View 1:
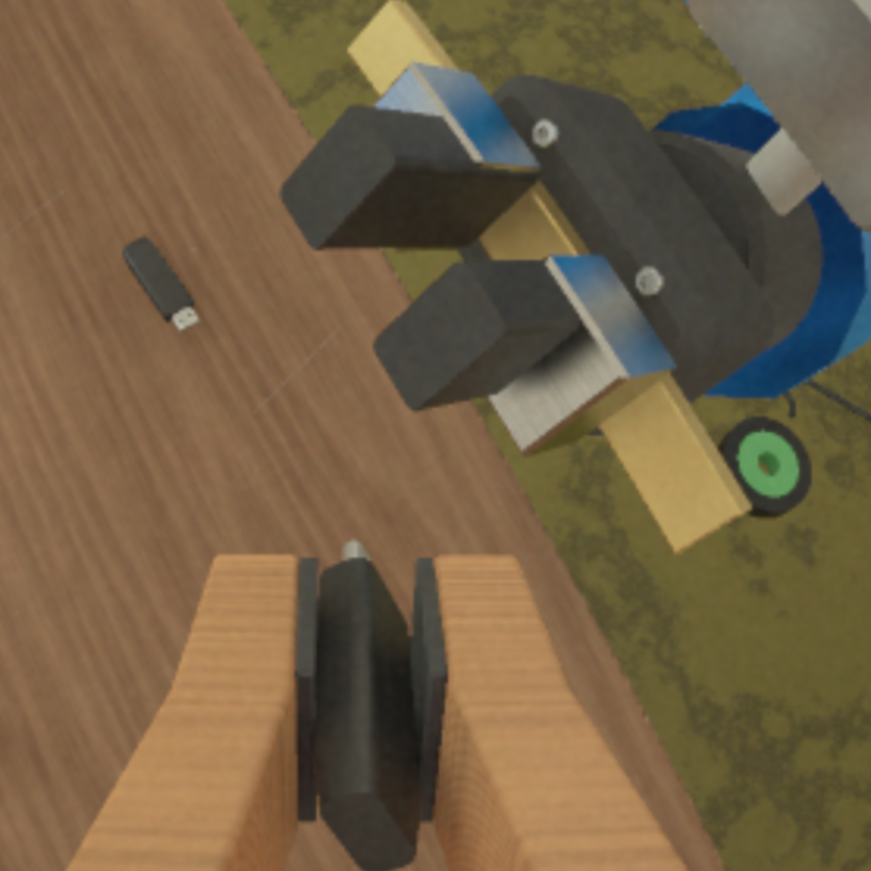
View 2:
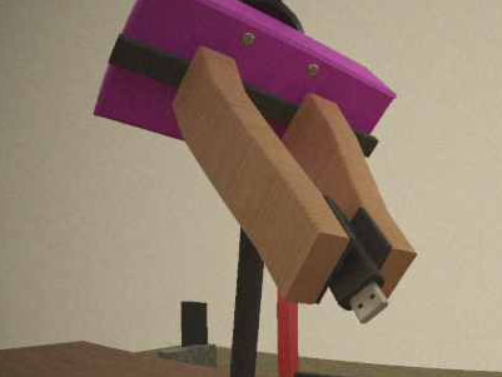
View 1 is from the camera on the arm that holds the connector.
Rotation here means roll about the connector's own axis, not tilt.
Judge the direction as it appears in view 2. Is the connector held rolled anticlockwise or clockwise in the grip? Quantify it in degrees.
clockwise, 27°

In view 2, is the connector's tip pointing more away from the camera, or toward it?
toward
